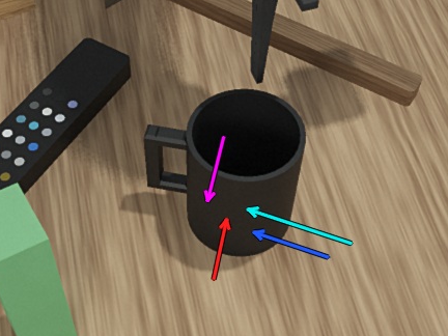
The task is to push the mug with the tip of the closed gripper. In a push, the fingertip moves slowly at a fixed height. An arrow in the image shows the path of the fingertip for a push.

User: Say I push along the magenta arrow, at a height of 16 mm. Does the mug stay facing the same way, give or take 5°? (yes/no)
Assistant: no

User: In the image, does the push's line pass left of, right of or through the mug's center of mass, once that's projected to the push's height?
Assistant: Left of it

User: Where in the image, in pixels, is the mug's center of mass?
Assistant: [232, 179]

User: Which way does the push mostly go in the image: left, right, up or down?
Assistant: down
